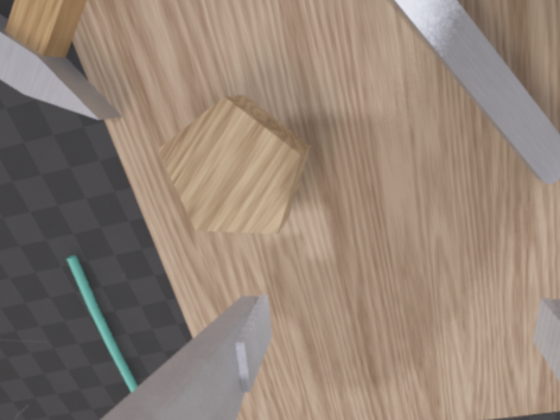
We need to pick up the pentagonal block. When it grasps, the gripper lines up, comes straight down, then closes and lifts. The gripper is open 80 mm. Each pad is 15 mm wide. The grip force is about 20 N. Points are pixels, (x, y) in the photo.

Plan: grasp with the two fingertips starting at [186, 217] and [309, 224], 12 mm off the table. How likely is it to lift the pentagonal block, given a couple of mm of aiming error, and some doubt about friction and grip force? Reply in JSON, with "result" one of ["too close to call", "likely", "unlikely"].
{"result": "likely"}
